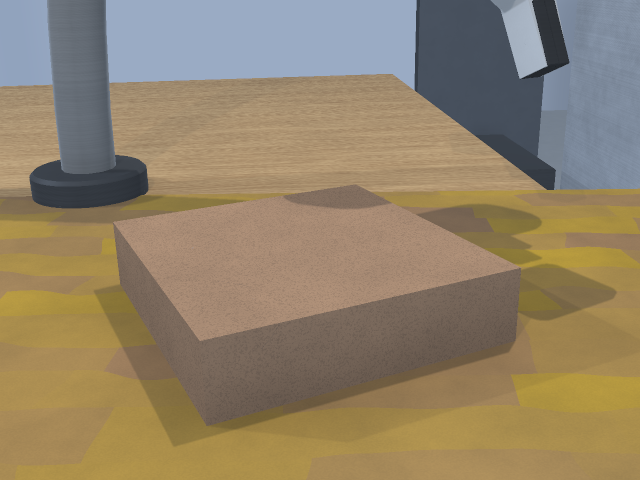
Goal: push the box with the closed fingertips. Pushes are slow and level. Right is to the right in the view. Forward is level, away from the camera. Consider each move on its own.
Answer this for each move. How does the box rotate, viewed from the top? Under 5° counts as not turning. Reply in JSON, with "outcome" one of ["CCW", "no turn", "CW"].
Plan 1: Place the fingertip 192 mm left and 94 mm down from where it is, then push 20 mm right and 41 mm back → {"outcome": "no turn"}
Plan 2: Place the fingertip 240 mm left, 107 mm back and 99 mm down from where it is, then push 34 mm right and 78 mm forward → {"outcome": "CW"}
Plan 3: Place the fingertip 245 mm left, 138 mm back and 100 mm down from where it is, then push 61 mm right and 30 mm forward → {"outcome": "no turn"}
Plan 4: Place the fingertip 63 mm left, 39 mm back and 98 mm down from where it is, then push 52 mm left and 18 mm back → {"outcome": "CCW"}
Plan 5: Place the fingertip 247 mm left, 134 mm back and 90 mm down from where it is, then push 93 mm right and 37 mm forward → {"outcome": "no turn"}
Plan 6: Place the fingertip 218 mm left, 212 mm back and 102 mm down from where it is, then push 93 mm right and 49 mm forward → {"outcome": "CCW"}
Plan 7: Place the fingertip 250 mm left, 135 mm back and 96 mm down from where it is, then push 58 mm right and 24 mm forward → {"outcome": "no turn"}
